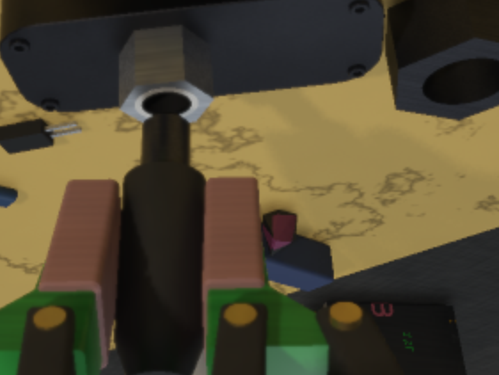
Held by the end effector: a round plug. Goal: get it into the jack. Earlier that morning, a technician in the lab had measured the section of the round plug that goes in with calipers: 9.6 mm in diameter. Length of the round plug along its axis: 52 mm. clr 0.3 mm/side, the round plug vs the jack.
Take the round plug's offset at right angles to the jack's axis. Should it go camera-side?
No.
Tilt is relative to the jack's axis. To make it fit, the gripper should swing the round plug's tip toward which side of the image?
Left
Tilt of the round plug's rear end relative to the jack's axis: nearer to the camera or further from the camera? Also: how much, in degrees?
nearer, 4.3°
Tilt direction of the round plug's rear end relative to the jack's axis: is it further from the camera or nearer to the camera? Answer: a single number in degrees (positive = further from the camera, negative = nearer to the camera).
-4.3
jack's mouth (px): (166, 104)
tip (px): (166, 121)
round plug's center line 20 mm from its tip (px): (164, 211)
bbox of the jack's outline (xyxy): [141, 91, 191, 116]
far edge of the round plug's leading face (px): (167, 130)
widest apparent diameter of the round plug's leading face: 34 px
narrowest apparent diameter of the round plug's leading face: 19 px
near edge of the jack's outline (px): (166, 91)
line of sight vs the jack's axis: 59.6°
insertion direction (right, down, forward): [-0.07, -0.85, 0.52]
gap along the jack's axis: 5 mm
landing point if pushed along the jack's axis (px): (165, 98)
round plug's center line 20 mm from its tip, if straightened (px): (170, 214)
